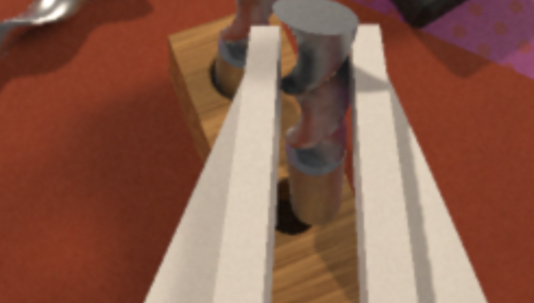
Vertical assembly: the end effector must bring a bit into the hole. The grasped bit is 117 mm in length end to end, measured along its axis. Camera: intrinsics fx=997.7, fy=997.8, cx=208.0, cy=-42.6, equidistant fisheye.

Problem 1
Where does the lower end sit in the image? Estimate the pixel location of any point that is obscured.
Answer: (316, 202)
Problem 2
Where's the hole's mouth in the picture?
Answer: (291, 206)
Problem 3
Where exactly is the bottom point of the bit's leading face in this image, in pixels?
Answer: (316, 221)
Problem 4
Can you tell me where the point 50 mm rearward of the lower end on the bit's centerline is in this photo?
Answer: (316, 147)
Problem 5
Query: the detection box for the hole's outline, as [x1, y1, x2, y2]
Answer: [262, 178, 320, 234]
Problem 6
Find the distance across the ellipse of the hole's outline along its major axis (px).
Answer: 58 px
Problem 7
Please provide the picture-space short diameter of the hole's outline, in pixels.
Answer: 56 px
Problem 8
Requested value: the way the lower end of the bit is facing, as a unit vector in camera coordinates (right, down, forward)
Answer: [0.10, 0.45, 0.89]
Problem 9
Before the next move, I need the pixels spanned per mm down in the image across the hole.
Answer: 3.8
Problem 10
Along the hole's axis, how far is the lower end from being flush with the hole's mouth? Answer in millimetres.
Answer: Hard to tell from nearly end-on: roughly 0 to 11 mm. A look from the side would settle it.
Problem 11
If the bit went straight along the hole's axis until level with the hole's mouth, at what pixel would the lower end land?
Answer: (312, 207)
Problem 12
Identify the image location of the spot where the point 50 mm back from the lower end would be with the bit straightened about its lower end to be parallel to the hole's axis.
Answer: (347, 153)
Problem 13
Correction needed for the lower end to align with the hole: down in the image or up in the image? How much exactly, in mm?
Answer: up, 0.5 mm
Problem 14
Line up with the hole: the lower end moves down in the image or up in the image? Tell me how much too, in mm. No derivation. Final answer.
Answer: up, 0.5 mm
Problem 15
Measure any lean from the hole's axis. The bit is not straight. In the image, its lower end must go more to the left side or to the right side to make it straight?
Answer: left
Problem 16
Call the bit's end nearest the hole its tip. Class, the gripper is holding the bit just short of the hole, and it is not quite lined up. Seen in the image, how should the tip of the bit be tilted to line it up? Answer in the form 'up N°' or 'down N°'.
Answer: up 2°
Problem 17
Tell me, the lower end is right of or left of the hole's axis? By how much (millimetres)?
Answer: right, 5.3 mm
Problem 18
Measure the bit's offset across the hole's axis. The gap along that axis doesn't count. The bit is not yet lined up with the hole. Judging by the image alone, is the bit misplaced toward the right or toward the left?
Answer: Toward the right
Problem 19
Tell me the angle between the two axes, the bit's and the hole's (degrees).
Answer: 7°
